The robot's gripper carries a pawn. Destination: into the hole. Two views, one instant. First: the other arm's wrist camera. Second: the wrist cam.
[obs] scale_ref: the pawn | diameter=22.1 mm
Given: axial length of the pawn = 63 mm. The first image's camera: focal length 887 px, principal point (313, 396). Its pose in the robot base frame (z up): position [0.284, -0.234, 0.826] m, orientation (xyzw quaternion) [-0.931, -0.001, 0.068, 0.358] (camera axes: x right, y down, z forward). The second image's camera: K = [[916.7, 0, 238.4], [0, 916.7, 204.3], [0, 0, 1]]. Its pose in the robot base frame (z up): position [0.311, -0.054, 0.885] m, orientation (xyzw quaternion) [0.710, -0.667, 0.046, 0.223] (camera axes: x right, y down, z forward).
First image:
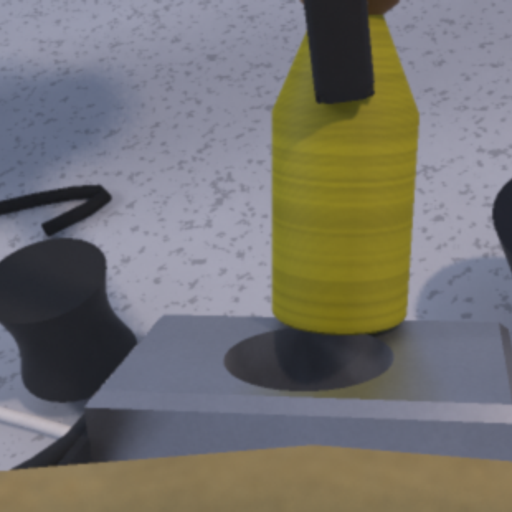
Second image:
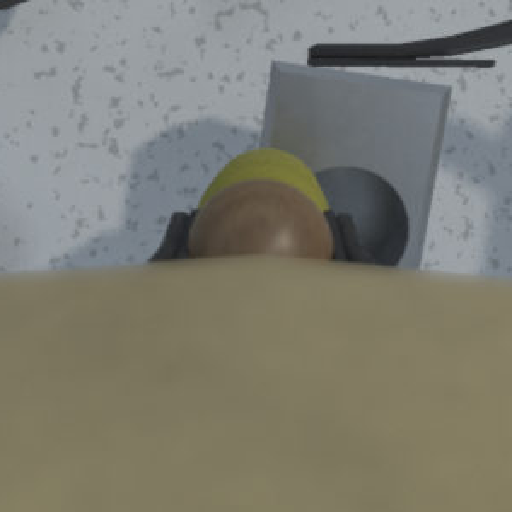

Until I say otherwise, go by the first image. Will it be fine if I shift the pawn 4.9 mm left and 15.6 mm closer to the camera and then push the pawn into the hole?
No. Swing the pawn's rear end 2° left, pivoting on its leading end. Then make that move, and slide it straight in.
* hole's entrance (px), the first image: (308, 356)
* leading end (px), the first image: (339, 313)
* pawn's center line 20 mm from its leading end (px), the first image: (343, 190)
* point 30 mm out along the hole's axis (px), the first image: (303, 149)
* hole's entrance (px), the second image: (344, 230)
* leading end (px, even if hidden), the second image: (265, 204)
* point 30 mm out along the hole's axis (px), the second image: (360, 263)
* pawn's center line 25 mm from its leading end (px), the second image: (263, 222)
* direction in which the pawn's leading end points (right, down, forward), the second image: [0.04, -0.12, 0.99]
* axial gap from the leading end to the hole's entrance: 1.2 mm
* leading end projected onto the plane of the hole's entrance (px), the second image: (265, 203)
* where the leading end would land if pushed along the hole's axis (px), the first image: (339, 320)
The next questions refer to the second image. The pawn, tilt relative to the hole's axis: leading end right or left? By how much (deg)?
1° right
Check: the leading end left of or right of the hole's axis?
left
